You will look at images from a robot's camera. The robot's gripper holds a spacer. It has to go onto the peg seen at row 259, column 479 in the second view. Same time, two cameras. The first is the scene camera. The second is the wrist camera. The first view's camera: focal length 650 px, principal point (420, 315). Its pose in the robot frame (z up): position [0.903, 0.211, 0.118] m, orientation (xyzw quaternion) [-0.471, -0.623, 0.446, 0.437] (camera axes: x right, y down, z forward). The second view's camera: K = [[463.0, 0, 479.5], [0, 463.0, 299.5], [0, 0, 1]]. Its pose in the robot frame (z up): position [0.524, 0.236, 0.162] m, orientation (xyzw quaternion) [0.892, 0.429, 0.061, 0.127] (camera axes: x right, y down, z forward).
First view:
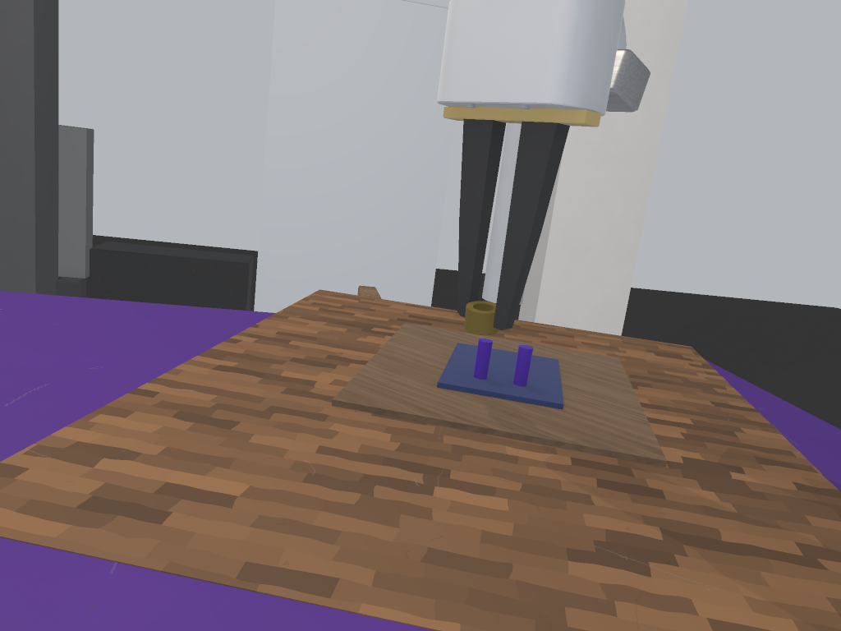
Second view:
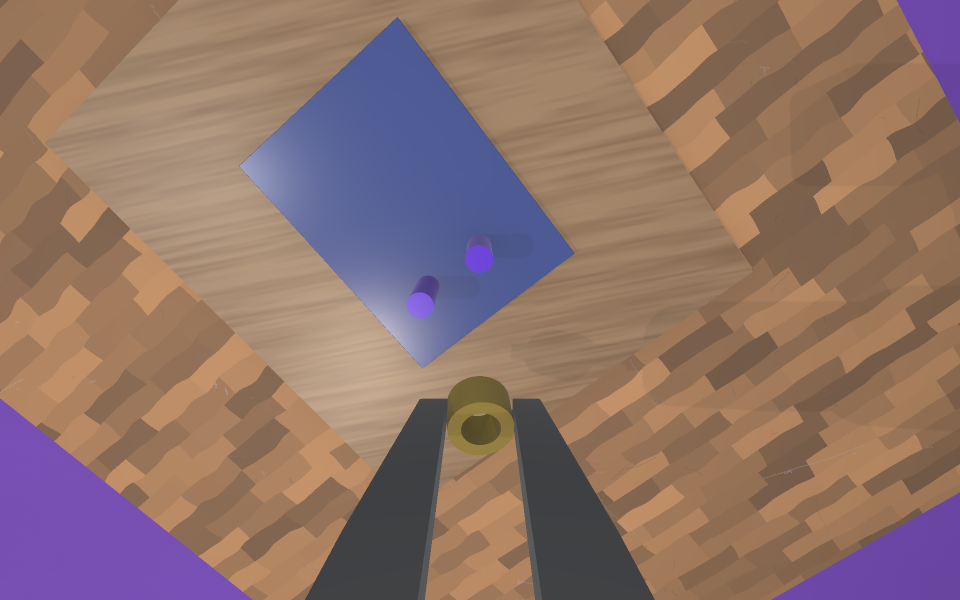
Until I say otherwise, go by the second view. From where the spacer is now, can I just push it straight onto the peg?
No. Tilt the spacer's tail end 3.8° left and 9.2° toward the camera, pivoting on its leading end. Move the spacer 39.0 mm toward the camera. Then guide it straight on.
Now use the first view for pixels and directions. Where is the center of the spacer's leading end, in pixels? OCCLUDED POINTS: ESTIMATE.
(481, 328)
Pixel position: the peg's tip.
(526, 347)
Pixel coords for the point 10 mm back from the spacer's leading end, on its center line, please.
(483, 310)
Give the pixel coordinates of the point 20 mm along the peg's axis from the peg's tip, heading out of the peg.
(531, 312)
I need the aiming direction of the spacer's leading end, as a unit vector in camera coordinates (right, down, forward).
[-0.04, 0.93, 0.37]
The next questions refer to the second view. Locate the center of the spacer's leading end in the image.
(478, 401)
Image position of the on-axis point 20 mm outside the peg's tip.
(479, 274)
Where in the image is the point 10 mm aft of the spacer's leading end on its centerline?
(480, 424)
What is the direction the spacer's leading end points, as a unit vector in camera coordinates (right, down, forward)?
[-0.07, -0.43, 0.90]
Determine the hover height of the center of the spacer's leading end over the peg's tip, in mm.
13.4
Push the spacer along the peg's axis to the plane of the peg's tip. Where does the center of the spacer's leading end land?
(478, 380)
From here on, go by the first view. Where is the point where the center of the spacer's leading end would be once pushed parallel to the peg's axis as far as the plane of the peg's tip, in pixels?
(477, 353)
